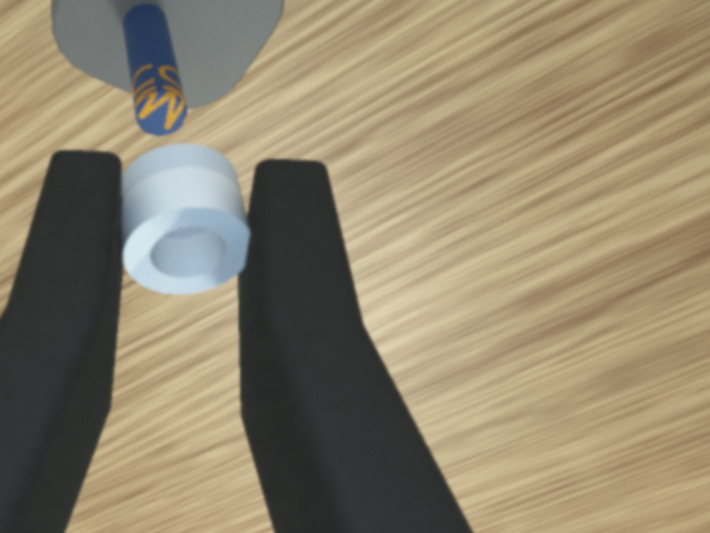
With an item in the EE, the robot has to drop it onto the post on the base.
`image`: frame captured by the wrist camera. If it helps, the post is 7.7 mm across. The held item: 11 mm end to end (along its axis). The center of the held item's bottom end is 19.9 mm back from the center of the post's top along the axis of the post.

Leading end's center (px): (177, 188)
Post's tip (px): (161, 116)
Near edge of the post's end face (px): (158, 97)
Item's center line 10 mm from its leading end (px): (187, 246)
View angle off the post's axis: 34°
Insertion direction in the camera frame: [-0.08, -0.68, 0.73]
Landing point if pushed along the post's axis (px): (162, 104)
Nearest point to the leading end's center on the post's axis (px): (177, 200)
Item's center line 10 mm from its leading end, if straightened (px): (187, 240)

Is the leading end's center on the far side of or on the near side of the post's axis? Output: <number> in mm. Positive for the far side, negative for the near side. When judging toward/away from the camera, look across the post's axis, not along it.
-2

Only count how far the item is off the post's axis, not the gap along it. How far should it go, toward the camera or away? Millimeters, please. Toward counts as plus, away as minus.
-2 mm

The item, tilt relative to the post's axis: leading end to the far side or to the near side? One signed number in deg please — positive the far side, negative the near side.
-6

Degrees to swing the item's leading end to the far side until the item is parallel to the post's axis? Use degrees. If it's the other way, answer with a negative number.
6
